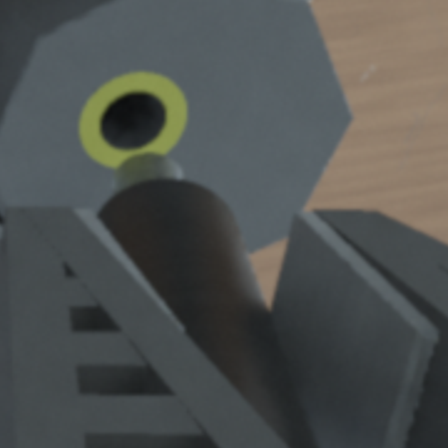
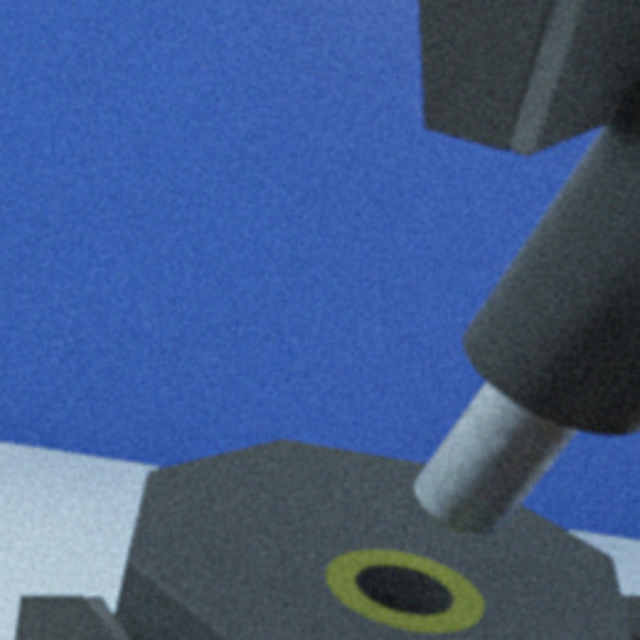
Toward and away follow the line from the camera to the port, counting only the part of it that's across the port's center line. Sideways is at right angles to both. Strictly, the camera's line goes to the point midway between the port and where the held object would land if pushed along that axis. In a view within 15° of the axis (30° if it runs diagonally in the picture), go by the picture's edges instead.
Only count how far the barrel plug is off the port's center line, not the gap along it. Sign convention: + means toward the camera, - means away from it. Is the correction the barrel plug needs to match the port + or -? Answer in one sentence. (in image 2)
The correction is +.
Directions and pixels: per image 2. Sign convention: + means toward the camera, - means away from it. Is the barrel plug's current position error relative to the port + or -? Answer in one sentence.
The error is -.
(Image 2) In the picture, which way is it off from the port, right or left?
right
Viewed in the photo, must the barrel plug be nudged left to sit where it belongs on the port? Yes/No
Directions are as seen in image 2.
Yes
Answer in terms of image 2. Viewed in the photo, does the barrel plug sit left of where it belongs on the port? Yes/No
No
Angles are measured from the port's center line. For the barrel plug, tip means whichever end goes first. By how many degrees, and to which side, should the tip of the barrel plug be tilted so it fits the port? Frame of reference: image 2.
14° to the right
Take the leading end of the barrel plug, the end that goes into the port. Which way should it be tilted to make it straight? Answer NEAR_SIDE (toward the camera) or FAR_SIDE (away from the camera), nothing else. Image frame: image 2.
NEAR_SIDE
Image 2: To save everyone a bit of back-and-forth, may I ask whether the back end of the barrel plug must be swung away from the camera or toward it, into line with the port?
Away
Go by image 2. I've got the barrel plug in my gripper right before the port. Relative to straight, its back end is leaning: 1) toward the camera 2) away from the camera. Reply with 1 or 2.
1
